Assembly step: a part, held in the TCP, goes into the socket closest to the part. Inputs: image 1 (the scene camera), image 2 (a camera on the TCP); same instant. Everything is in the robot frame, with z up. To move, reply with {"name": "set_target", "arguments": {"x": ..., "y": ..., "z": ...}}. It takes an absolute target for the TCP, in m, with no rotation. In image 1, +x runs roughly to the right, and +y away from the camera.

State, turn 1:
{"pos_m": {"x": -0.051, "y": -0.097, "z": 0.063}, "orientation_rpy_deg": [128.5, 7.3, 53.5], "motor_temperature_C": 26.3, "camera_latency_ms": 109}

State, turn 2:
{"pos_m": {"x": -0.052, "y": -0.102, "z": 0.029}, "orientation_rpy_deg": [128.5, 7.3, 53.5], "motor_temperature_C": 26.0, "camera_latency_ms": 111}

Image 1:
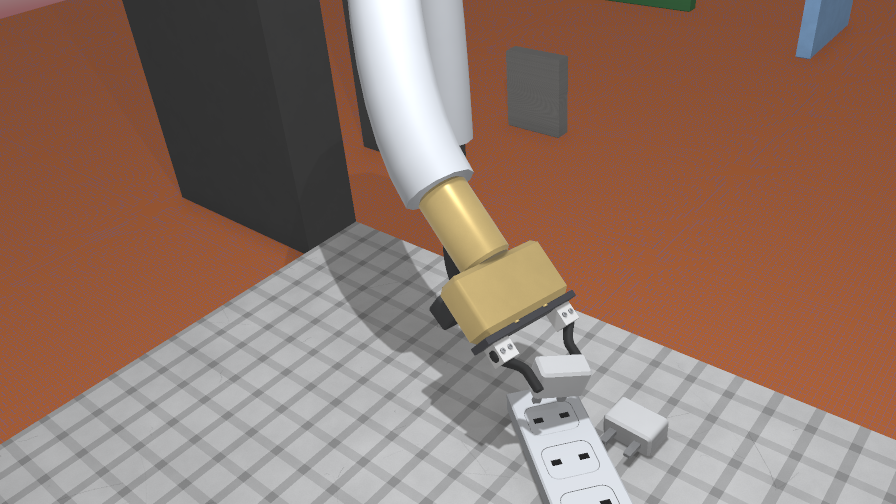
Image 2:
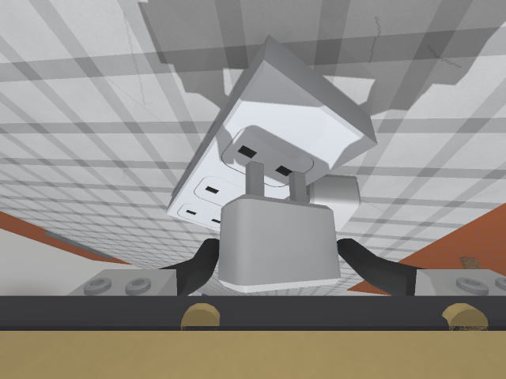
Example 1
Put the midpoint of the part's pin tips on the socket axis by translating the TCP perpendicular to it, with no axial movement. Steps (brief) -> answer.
Now at {"x": -0.052, "y": -0.102, "z": 0.029}
Move by {"x": 0.003, "y": -0.009, "z": 0.000}
x: -0.052 + 0.003 = -0.049
y: -0.102 - 0.009 = -0.111
z: 0.029 + 0.000 = 0.029
Answer: {"name": "set_target", "arguments": {"x": -0.049, "y": -0.111, "z": 0.029}}
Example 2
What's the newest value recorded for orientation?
[128.5, 7.3, 53.5]
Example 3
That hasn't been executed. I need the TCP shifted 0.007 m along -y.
{"name": "set_target", "arguments": {"x": -0.052, "y": -0.109, "z": 0.029}}
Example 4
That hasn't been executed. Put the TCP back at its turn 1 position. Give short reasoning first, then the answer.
Now at {"x": -0.052, "y": -0.102, "z": 0.029}
Move by {"x": 0.001, "y": 0.005, "z": 0.034}
x: -0.052 + 0.001 = -0.051
y: -0.102 + 0.005 = -0.097
z: 0.029 + 0.034 = 0.063
Answer: {"name": "set_target", "arguments": {"x": -0.051, "y": -0.097, "z": 0.063}}
